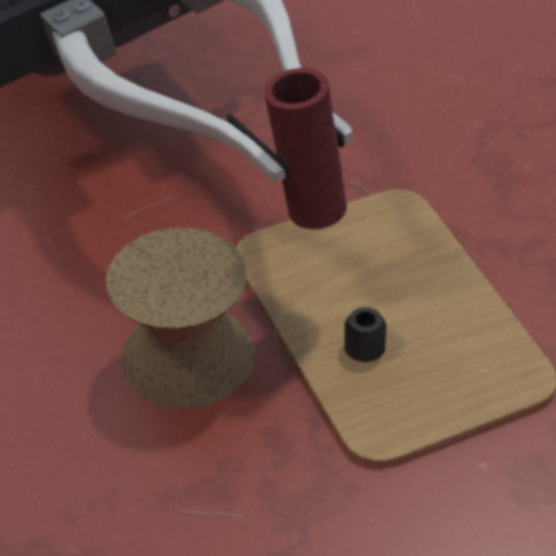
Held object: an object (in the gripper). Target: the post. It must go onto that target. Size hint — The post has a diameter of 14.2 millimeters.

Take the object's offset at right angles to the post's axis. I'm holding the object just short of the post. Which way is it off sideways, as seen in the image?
Left.
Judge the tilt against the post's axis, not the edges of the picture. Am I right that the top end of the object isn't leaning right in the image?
Yes
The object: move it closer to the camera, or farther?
Closer
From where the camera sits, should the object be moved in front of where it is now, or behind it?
in front
